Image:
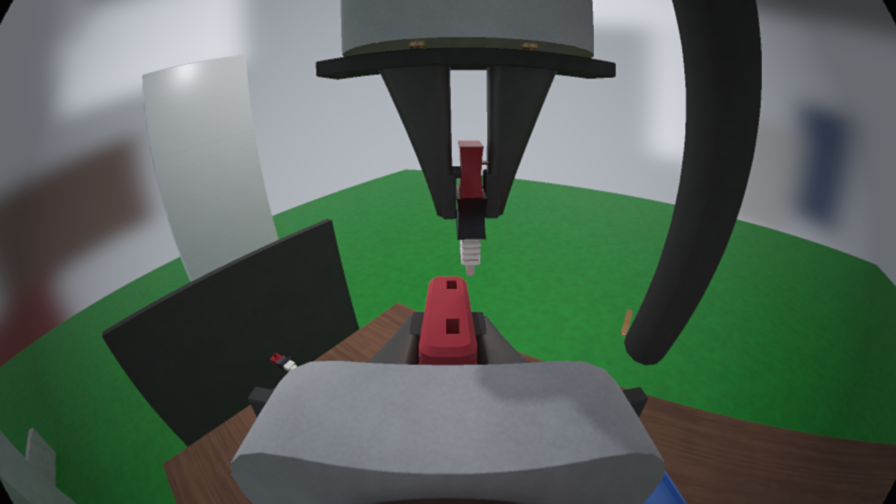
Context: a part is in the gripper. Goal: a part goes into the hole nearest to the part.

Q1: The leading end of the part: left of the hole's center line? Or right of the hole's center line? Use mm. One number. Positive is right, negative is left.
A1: +8.1

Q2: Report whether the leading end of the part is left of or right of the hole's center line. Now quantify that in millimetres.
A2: Right, 8.1 mm

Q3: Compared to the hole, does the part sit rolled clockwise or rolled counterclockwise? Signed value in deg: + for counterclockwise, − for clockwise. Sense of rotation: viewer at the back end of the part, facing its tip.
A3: 0

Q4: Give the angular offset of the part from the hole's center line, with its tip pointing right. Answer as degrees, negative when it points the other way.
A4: +1

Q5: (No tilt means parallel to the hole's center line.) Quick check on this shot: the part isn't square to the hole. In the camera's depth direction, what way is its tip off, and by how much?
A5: Away from the camera, 13°

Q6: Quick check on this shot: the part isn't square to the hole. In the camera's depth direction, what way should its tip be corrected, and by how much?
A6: Toward the camera, 13°

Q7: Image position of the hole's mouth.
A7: [451, 284]

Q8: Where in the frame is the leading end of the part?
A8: [469, 270]

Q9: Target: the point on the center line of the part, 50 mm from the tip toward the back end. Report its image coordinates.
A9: [470, 159]

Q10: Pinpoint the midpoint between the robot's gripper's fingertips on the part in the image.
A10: [469, 214]

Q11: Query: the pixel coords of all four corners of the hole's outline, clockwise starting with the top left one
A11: [446, 280], [456, 280], [457, 289], [446, 289]

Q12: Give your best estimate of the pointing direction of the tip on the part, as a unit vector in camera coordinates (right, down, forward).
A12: [0.02, 0.89, 0.46]

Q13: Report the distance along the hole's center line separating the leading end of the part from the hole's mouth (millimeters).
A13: 6.4 mm

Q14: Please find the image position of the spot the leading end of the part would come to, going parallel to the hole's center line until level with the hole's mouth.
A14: [469, 284]
